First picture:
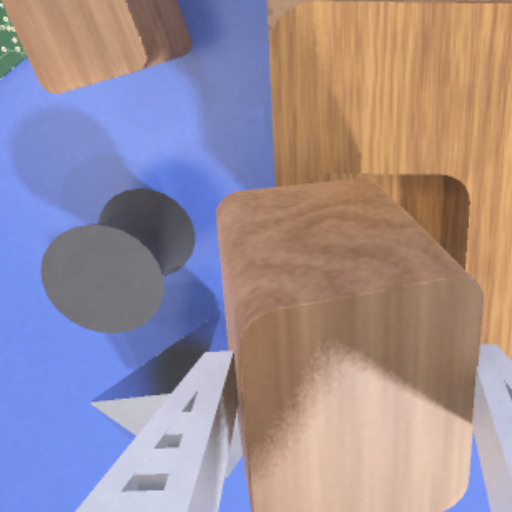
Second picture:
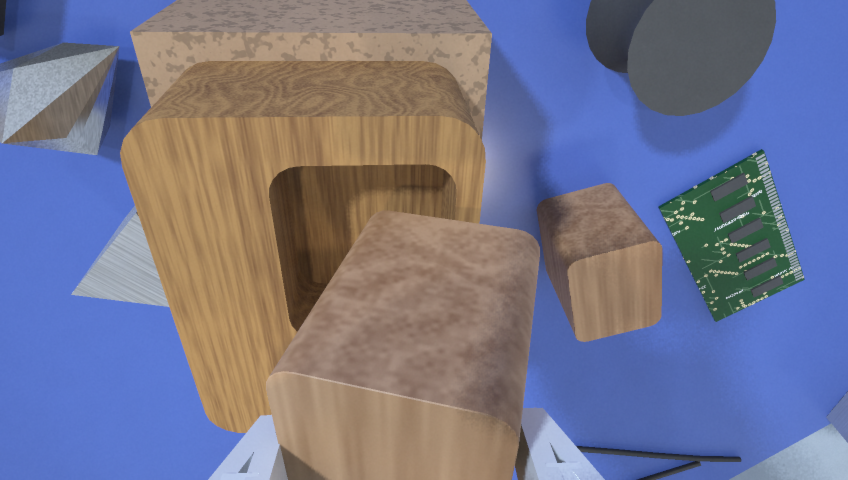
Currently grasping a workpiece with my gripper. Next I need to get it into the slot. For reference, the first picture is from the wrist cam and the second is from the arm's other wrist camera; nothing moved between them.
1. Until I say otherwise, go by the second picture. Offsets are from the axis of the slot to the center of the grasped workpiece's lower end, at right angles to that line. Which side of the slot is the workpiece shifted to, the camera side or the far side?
The far side, 5 mm.
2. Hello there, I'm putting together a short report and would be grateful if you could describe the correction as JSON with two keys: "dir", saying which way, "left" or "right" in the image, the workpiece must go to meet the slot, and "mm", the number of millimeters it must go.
{"dir": "left", "mm": 17}
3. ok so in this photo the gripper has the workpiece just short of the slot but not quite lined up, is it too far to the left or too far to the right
too far to the right
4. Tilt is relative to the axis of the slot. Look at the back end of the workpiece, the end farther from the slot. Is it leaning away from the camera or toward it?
Toward it
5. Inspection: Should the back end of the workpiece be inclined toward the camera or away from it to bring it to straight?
The back end should be inclined 2° away from the camera.
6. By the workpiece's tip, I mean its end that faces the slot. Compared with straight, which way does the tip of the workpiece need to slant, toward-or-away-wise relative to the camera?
Toward the camera
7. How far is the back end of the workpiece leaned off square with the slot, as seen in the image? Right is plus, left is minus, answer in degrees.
-19°
